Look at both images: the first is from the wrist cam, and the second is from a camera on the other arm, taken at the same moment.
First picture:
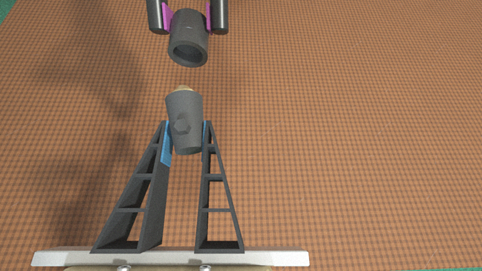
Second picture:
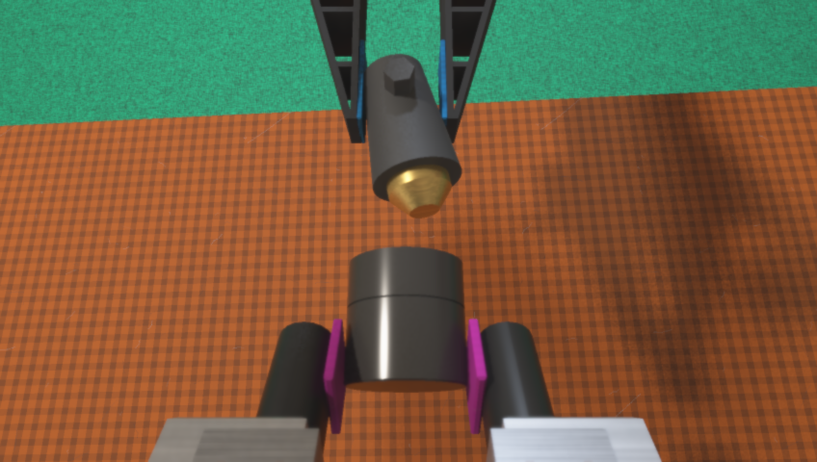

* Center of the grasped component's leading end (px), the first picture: (182, 88)
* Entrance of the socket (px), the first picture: (188, 55)
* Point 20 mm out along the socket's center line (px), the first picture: (185, 82)
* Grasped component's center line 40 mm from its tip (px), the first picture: (189, 146)
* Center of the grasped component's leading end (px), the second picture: (424, 211)
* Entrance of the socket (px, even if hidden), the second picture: (406, 266)
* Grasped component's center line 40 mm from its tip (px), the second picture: (394, 83)
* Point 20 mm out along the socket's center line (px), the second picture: (406, 184)
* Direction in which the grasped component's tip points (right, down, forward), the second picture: [0.20, 0.91, -0.38]
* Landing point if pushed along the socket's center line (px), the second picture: (425, 279)
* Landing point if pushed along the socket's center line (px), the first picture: (185, 65)
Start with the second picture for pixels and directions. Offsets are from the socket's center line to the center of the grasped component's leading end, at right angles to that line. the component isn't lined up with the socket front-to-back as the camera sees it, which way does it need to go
forward, toward the camera
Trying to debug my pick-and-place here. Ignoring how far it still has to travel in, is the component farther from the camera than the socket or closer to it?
Farther
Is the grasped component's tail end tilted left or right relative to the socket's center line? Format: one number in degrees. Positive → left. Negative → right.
+11
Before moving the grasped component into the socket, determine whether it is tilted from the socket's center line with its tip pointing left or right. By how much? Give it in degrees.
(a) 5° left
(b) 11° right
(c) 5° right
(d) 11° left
b
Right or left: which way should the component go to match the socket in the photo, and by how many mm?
Left, 4.4 mm
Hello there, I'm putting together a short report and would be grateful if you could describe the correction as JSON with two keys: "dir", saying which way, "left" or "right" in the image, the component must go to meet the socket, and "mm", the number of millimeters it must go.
{"dir": "left", "mm": 4.4}
